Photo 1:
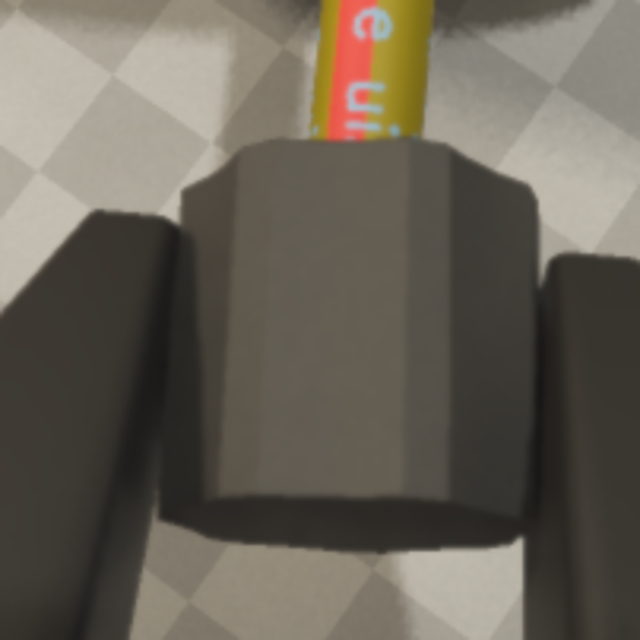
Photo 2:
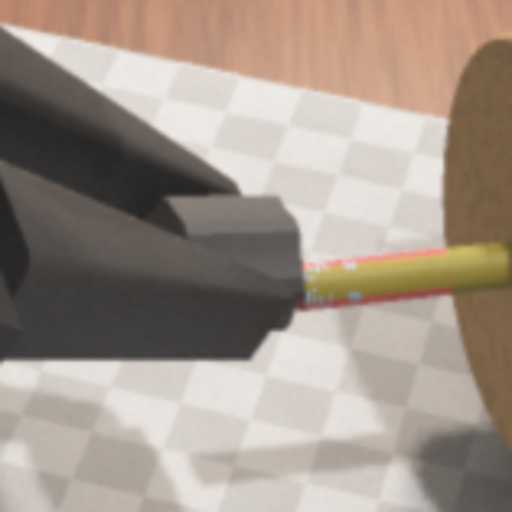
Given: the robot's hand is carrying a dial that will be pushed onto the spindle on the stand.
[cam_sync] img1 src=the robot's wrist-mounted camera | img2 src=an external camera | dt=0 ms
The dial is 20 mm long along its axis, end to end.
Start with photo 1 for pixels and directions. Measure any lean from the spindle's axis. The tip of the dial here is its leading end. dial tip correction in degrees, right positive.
3
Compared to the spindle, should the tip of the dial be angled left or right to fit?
Right.
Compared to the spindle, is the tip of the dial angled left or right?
Left.
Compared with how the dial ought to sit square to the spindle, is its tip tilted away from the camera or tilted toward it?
Away from the camera
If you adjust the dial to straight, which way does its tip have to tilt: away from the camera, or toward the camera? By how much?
Toward the camera, 8 degrees
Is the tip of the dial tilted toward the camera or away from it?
away
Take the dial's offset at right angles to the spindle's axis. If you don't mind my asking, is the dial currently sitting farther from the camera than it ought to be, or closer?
closer
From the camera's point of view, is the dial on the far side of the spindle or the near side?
The near side
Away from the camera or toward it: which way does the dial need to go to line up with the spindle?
away
